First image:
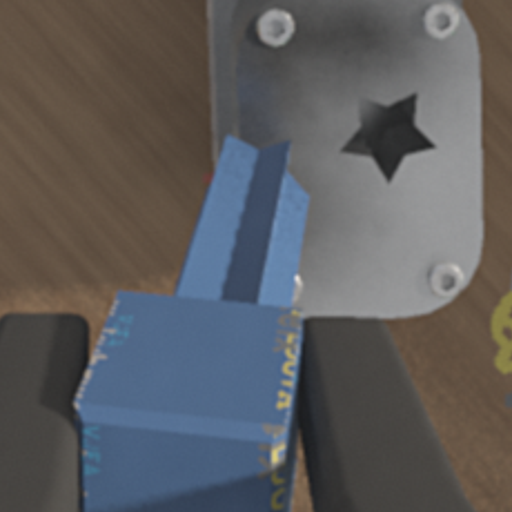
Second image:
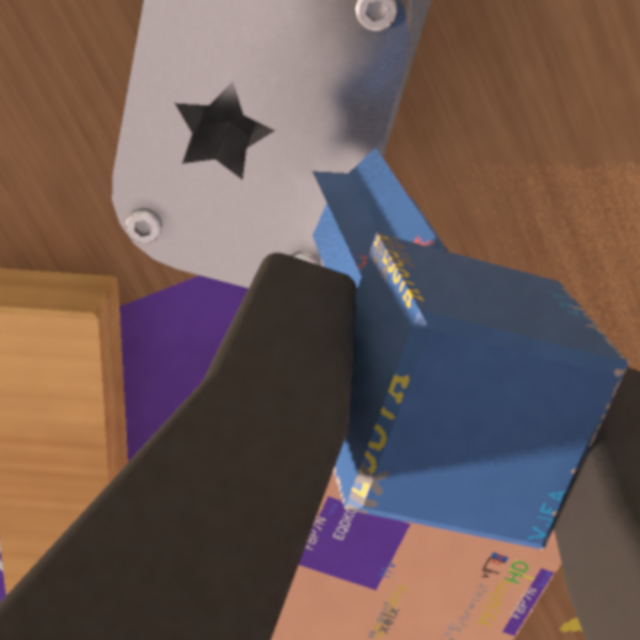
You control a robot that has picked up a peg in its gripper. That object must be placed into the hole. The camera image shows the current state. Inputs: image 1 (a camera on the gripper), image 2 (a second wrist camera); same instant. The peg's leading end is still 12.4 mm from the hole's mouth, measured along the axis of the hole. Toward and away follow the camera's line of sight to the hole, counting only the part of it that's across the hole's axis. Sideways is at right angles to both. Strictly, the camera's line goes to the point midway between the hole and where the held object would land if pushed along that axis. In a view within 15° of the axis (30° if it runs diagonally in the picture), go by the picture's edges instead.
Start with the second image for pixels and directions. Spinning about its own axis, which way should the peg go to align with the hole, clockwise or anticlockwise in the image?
It should go anticlockwise.
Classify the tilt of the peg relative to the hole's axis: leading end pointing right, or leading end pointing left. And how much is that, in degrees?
left, 10 degrees
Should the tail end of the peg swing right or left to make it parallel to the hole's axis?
left
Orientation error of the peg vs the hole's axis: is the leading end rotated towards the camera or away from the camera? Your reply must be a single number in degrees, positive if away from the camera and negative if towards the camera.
+9
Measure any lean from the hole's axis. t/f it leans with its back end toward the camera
true
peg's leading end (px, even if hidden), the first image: (258, 174)
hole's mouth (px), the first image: (387, 134)
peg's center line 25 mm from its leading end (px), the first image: (234, 275)
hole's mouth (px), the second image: (221, 132)
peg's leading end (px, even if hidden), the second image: (356, 199)
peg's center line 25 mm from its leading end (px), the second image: (395, 270)
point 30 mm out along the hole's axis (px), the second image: (183, 227)
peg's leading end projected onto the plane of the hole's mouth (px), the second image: (361, 162)
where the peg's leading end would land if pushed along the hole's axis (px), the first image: (252, 147)
